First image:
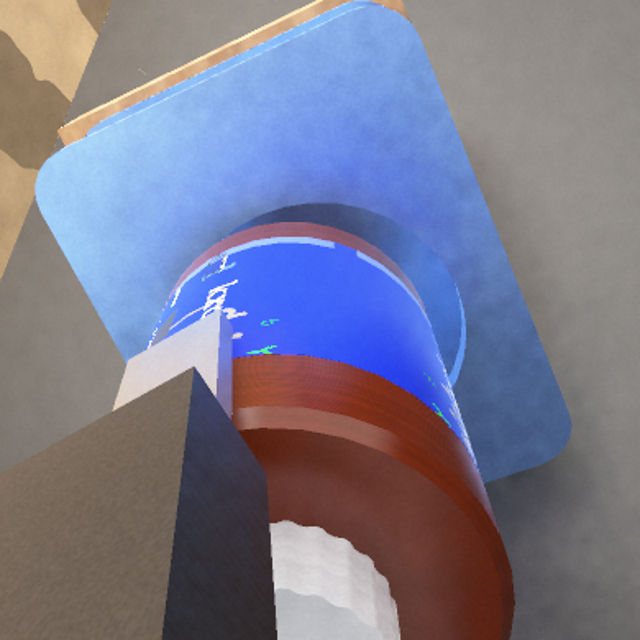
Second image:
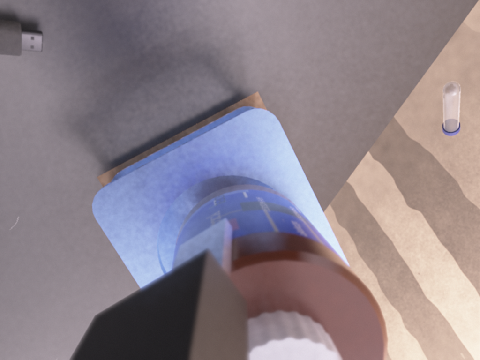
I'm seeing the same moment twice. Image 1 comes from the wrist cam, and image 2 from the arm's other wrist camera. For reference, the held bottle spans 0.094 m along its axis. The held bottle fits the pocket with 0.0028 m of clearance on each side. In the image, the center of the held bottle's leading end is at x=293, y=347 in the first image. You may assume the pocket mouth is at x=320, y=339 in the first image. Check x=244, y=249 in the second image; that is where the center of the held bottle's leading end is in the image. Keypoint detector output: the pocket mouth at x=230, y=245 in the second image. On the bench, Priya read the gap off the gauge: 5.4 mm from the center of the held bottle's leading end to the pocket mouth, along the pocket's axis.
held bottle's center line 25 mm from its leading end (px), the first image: x=290, y=402
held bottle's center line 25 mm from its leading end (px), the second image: x=250, y=272
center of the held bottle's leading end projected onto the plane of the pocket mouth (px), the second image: x=243, y=245
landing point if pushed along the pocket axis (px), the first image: x=294, y=337
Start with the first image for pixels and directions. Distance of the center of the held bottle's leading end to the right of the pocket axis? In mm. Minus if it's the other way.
-6.4
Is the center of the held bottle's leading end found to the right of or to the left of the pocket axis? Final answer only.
left
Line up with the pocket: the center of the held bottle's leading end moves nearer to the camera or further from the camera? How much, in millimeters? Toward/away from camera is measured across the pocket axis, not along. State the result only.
0.4 mm further
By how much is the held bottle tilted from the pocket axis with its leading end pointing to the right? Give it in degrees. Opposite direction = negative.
0
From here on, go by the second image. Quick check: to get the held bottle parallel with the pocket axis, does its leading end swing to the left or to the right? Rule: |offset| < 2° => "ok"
ok
